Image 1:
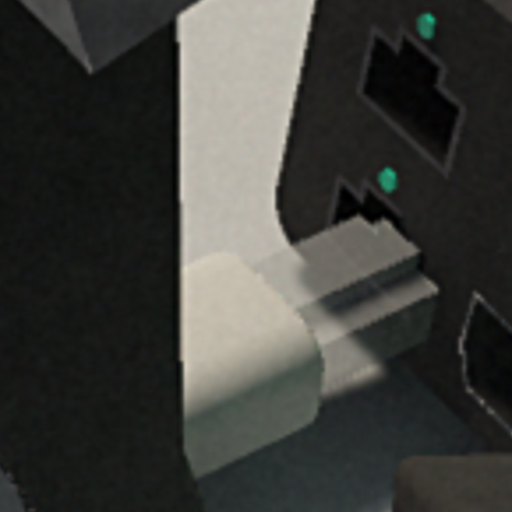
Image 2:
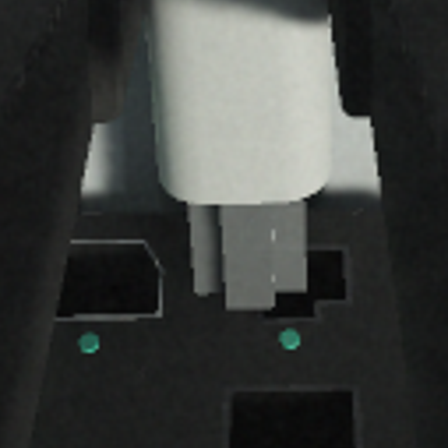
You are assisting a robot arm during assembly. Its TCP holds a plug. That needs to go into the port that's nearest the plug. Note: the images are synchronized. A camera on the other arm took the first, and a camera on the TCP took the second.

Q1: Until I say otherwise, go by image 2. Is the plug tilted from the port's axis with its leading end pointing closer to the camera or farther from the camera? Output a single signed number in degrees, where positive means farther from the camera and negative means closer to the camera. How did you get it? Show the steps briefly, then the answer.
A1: If it were straight, the plug would be seen about 42° from end-on
It's seen about 45° from end-on
Its tail end leans 45 - 42 = 3° farther from the camera, so its leading end points closer to the camera
Answer: -3
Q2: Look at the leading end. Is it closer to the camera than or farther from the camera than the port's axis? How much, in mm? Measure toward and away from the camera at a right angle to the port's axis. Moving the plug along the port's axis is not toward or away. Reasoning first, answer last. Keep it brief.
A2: Image 2: leading end at (251, 270), port at (288, 275)
Image 1: leading end at (395, 276), port at (373, 246)
Let g be the gap along the axis, d the offset away from image 2's camera, and s the offset to the right in image 2
s ≈ -3.9 mm
In image 2 it looks 0.6 mm out along the axis: 0.67 g + 0.74 d + 0.01 s = 0.6
In image 1 it looks 3.4 mm across the axis (down is positive): 0.61 d - 0.79 s = 3.4
Solving: g = 0.4 mm, d = 0.5 mm
Answer: 0.5 mm farther
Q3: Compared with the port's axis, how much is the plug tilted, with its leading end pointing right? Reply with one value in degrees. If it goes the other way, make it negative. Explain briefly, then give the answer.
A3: Leading end at (251, 270)
30 mm back along its center line: (239, 43)
If it were straight, that would be at (245, 52)
The difference has a component of 6.4 px left
At about 10.4 px/mm, that's 6.4 / 10.4 = 0.6 mm
Its tail end leans asin(0.6 / 30) = 1° that way, so its leading end points right
Answer: 1
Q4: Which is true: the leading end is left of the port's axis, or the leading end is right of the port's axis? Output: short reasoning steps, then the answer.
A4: Leading end at (251, 270), port at (288, 275)
Gap along the axis ≈ 0.4 mm
Pushed straight in, it lands at (251, 273)
Its miss has a component of 37.0 px left
Scale that way ≈ 9.49 px/mm
Offset = 37.0 / 9.49 = 3.9 mm
Answer: left
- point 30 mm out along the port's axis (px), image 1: (109, 350)
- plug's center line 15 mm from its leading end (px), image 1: (266, 336)
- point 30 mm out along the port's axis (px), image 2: (286, 57)
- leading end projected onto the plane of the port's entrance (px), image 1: (398, 274)
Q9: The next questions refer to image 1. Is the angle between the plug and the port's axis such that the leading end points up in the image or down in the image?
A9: up
